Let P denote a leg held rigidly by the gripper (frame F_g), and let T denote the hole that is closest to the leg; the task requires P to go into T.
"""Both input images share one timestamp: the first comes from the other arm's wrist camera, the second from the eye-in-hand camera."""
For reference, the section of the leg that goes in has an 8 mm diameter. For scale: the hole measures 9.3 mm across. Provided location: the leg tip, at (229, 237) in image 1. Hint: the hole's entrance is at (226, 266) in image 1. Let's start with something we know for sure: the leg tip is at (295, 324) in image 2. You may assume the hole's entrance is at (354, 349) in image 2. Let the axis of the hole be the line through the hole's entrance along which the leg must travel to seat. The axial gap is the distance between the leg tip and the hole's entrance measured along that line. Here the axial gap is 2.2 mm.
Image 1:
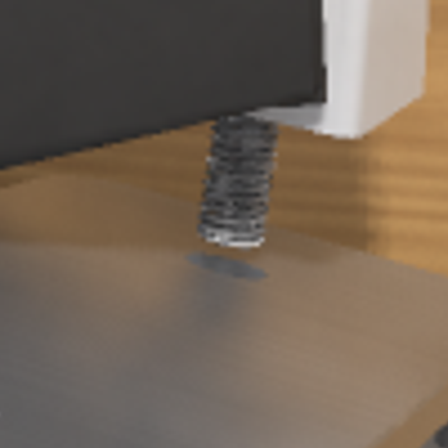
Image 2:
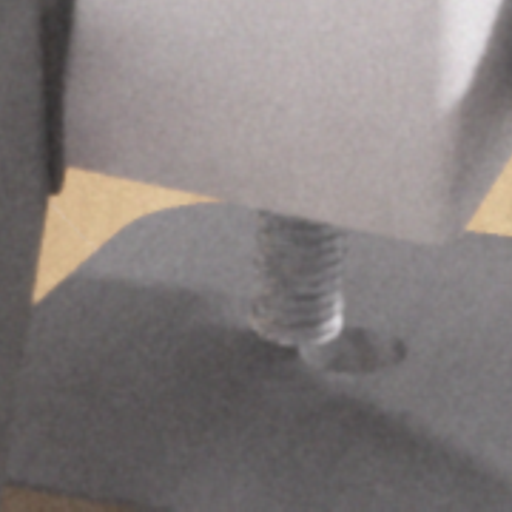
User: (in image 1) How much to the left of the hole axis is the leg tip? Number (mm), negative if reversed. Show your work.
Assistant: Tip at (229, 237), hole at (226, 266)
Gap along the axis ≈ 2.2 mm
Pushed straight in, it lands at (225, 256)
Its miss has a component of 2.8 px left
Scale that way ≈ 8.87 px/mm
Offset = 2.8 / 8.87 = 0.3 mm
So: 0.3
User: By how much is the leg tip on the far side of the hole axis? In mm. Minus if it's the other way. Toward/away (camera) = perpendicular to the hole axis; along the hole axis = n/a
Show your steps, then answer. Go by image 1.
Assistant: Image 1: tip at (229, 237), hole at (226, 266)
Image 2: tip at (295, 324), hole at (354, 349)
Let g be the gap along the axis, d the offset away from image 1's camera, and s the offset to the right in image 1
s ≈ -0.3 mm
In image 1 it looks 3.2 mm out along the axis: 0.98 g + 0.2 d = 3.2
In image 2 it looks -5.1 mm across the axis (right is positive): -1.0 d + 0.04 s = -5.1
Solving: g = 2.2 mm, d = 5.1 mm
So: 5.1
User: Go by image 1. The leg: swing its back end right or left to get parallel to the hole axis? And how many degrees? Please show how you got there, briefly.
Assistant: Tip at (229, 237)
10 mm back along its center line: (242, 151)
If it were straight, that would be at (247, 151)
The difference has a component of 5.4 px left
At about 8.79 px/mm, that's 5.4 / 8.79 = 0.6 mm
Its back end leans asin(0.6 / 10) = 3° that way, so its tip points right
So: right, 3°
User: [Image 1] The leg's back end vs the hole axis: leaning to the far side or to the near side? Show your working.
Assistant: If it were straight, the leg would be seen about 79° from end-on
It's seen about 75° from end-on
Its back end leans 79 - 75 = 4° to the near side, so its tip points to the far side
So: near side
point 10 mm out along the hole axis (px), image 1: (244, 179)
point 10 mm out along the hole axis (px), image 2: (355, 239)
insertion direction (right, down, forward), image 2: [-0.01, 0.98, 0.18]
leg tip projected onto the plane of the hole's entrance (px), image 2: (294, 349)
